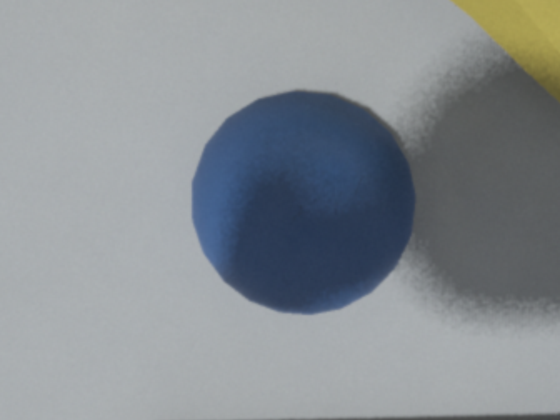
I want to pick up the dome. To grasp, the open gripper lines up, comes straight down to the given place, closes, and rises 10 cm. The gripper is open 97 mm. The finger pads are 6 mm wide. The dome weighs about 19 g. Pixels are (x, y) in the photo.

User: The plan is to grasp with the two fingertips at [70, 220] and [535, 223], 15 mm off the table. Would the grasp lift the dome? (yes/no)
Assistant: no
